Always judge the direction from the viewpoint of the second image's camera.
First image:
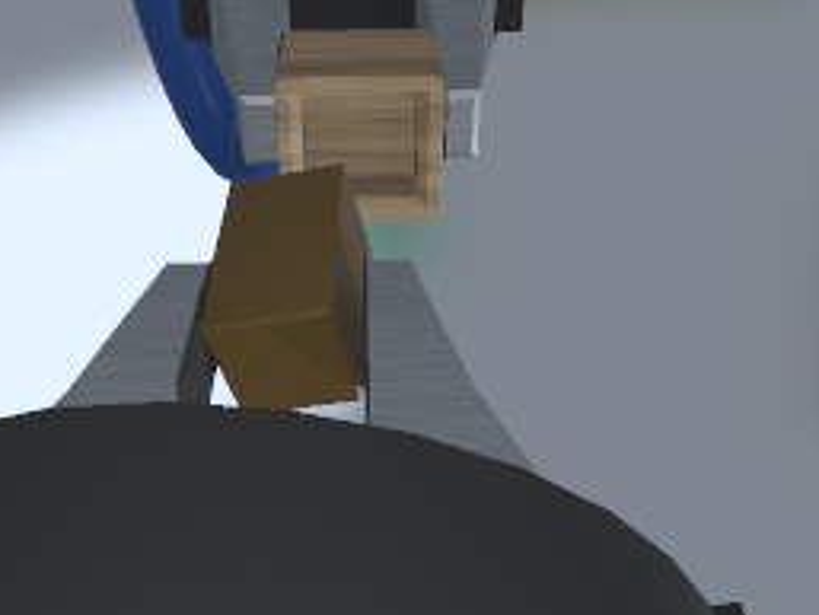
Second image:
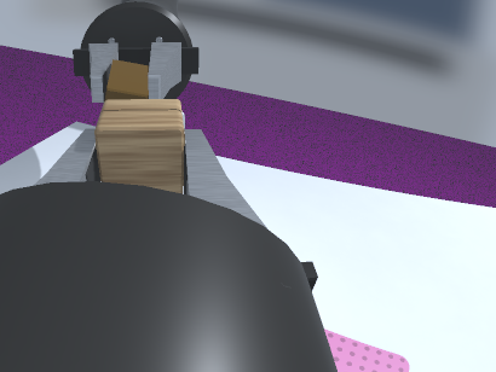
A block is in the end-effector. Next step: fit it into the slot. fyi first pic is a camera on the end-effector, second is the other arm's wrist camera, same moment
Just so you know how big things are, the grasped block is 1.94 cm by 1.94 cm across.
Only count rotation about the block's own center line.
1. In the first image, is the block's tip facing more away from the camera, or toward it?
Away
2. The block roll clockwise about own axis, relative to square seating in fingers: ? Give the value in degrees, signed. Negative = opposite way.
13
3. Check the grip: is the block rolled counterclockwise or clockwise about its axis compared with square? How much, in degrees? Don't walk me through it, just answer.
Clockwise, 13 degrees
